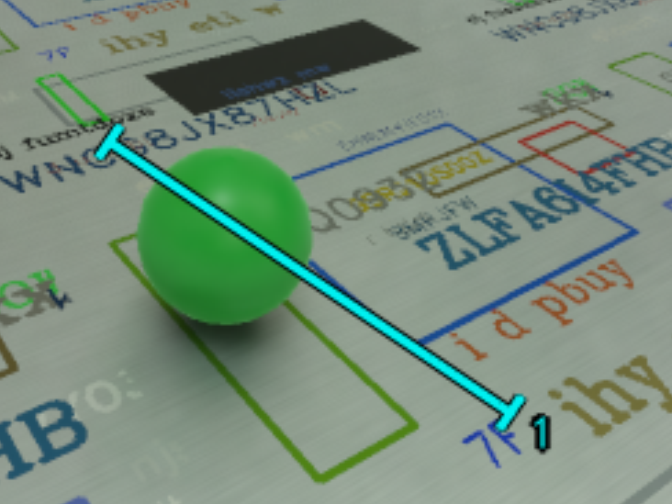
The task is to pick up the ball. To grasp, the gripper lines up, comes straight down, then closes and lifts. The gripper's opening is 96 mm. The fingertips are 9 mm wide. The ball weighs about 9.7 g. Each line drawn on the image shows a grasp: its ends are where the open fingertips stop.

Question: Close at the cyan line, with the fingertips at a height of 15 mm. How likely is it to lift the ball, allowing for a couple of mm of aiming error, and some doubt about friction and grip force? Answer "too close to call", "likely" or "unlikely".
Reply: likely
